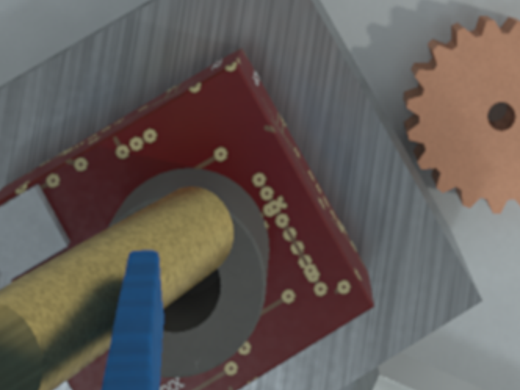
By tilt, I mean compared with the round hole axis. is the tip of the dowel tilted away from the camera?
no

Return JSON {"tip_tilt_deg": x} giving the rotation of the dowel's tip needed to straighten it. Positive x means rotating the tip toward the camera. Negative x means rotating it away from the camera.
{"tip_tilt_deg": -8}

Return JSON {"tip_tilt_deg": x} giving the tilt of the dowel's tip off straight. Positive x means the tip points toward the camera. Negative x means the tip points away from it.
{"tip_tilt_deg": 8}

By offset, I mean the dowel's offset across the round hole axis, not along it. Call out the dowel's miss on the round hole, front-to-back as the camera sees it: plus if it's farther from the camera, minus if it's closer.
-9.3 mm

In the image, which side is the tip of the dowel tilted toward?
Right

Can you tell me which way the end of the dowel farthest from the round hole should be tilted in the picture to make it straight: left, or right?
Right

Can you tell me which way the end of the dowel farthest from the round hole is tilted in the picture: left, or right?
Left
